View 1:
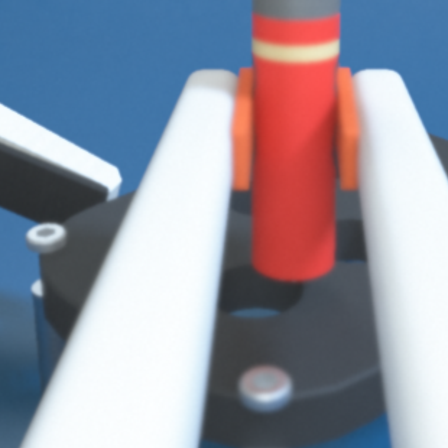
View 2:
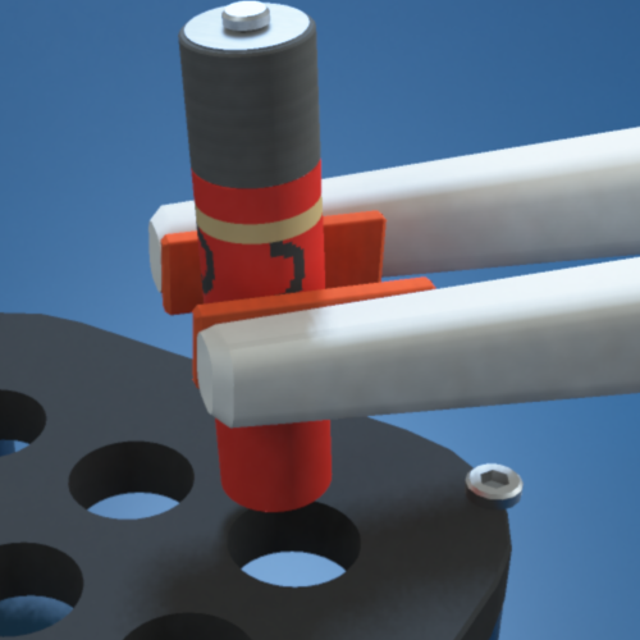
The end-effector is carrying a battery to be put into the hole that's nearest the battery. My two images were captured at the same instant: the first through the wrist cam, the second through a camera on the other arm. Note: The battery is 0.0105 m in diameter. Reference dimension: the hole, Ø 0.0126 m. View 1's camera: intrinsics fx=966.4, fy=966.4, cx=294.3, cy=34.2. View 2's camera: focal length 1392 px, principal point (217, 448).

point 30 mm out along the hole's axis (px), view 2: (298, 258)
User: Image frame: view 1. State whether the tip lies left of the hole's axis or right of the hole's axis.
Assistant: right
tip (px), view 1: (292, 262)
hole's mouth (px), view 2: (293, 540)
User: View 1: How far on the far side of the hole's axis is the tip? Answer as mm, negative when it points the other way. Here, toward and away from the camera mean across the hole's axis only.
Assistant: 0.3
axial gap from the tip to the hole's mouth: 3.7 mm
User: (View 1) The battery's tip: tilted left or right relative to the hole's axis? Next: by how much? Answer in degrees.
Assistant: left, 1°
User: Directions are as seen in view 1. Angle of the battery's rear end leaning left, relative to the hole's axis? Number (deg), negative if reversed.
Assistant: -1
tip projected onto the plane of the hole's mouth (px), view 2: (276, 509)
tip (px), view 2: (276, 479)
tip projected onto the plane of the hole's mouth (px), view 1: (292, 288)
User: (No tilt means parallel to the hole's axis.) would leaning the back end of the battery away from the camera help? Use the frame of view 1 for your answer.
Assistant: no
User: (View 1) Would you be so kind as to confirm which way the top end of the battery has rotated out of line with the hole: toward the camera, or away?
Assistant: Away
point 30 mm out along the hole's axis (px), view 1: (252, 69)
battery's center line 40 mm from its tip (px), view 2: (249, 75)
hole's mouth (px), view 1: (255, 289)
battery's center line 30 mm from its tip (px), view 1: (295, 35)
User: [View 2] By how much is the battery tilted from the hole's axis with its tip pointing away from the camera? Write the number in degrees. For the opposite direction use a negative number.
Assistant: 0
